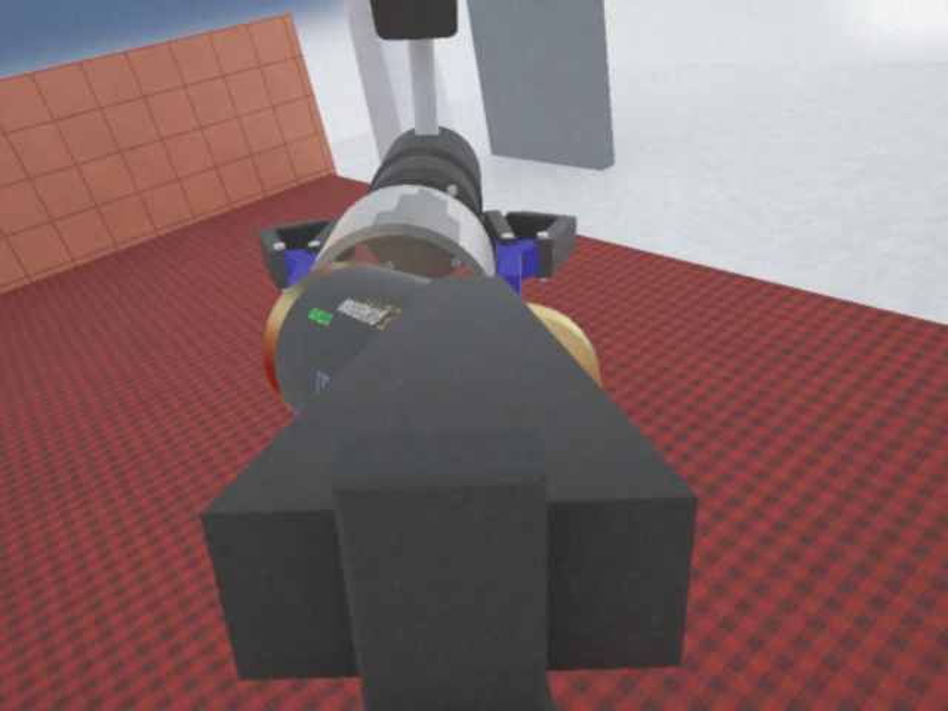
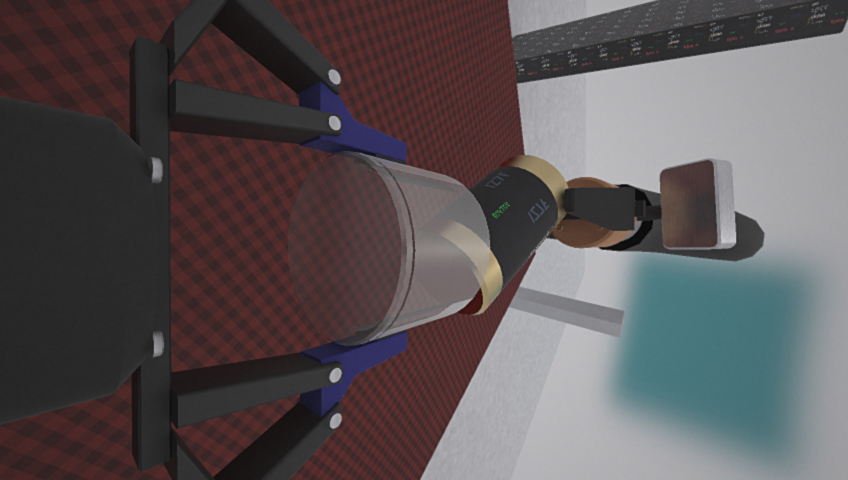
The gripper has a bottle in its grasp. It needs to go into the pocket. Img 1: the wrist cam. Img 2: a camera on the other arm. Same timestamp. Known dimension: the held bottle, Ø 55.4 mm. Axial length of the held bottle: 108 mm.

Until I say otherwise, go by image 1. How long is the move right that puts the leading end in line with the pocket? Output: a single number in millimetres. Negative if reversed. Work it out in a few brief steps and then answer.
Leading end at (345, 344), pocket at (399, 320)
Gap along the axis ≈ 15.0 mm
Pushed straight in, it lands at (352, 324)
Its miss has a component of 44.0 px left
Scale that way ≈ 2.86 px/mm
Offset = 44.0 / 2.86 = 15.4 mm
=> 15.4
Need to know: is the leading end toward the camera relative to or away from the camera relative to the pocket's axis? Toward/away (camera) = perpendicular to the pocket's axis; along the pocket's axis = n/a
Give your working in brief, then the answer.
Image 1: leading end at (345, 344), pocket at (399, 320)
Image 2: leading end at (442, 277), pocket at (425, 245)
Let g be the gap along the axis, d the offset away from image 1's camera, and s the offset to the right in image 1
s ≈ -15.4 mm
In image 1 it looks 11.9 mm out along the axis: 0.43 g + 0.9 d + 0.07 s = 11.9
In image 2 it looks 8.1 mm out along the axis: 0.64 g - 0.73 d - 0.25 s = 8.1
Solving: g = 14.9 mm, d = 7.3 mm
=> Away
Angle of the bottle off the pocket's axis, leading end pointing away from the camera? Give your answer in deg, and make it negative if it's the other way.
24
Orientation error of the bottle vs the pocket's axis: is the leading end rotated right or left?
Left
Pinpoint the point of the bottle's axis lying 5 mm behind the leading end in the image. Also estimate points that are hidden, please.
(351, 347)
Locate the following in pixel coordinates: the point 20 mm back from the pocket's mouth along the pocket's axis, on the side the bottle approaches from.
(393, 346)
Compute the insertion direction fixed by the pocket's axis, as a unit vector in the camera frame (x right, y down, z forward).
[0.00, -0.47, 0.88]
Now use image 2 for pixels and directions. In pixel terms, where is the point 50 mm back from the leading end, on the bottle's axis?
(493, 227)
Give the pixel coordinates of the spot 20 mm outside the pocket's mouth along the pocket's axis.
(449, 244)
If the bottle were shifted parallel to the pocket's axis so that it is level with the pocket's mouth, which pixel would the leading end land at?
(424, 279)
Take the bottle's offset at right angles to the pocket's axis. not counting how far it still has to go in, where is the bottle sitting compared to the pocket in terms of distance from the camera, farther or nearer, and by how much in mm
farther, 3.2 mm
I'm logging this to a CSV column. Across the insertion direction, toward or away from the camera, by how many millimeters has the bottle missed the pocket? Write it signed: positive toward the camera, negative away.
-3.2
